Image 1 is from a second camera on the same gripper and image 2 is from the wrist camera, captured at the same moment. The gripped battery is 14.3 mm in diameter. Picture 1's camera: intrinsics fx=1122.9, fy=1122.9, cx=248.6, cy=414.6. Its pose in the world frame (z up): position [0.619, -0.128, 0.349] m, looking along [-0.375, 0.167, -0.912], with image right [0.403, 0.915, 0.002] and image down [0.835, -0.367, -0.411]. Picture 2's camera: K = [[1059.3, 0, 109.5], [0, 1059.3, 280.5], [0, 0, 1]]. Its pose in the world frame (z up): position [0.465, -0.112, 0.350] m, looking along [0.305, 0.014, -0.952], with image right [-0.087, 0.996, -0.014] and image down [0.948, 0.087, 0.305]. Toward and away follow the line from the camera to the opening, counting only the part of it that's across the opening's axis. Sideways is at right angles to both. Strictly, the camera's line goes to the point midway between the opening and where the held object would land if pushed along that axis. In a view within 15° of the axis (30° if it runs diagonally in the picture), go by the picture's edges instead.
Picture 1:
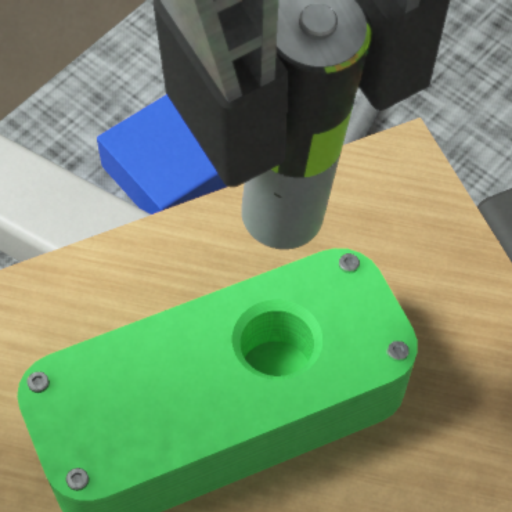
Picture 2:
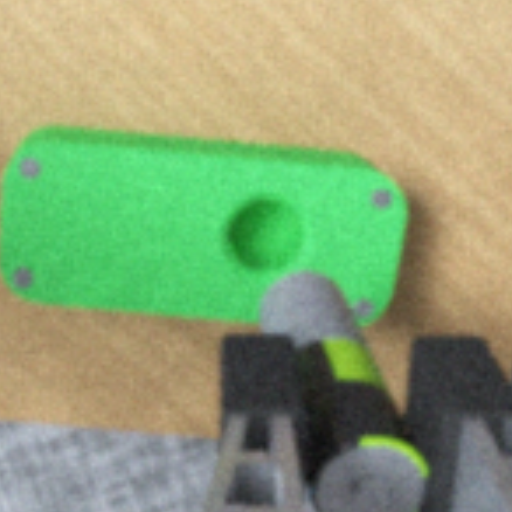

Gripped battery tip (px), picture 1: (282, 213)
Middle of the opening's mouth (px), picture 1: (277, 339)
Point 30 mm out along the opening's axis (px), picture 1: (281, 262)
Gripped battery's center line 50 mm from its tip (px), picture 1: (317, 24)
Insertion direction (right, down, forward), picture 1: [0.00, 0.41, 0.91]
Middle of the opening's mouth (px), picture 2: (267, 238)
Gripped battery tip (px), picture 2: (302, 309)
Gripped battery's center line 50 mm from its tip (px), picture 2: (370, 491)
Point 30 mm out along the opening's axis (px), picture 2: (289, 283)
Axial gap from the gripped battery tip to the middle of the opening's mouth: 45.1 mm
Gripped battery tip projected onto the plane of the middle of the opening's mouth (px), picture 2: (267, 236)
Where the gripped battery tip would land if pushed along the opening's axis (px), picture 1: (276, 337)

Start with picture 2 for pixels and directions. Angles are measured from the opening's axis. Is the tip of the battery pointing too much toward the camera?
Yes

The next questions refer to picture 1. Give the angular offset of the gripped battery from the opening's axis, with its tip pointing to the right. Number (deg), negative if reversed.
-3.9

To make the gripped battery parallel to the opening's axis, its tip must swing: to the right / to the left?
Right
